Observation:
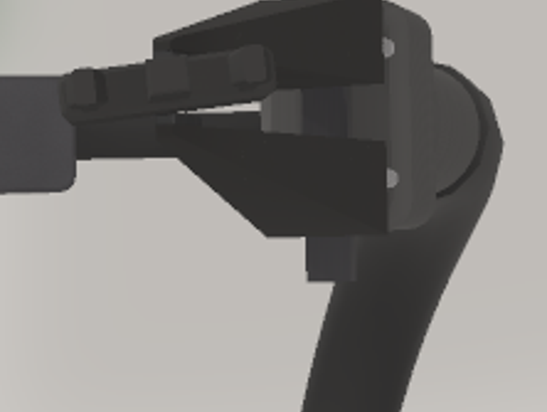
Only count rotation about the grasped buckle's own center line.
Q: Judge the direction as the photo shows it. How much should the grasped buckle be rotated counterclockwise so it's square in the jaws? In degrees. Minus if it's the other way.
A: -5.6
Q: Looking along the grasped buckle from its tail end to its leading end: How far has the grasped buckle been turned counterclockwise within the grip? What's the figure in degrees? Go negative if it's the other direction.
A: -5.6
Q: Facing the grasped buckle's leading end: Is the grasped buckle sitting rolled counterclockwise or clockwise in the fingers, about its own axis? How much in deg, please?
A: 5.6° counterclockwise
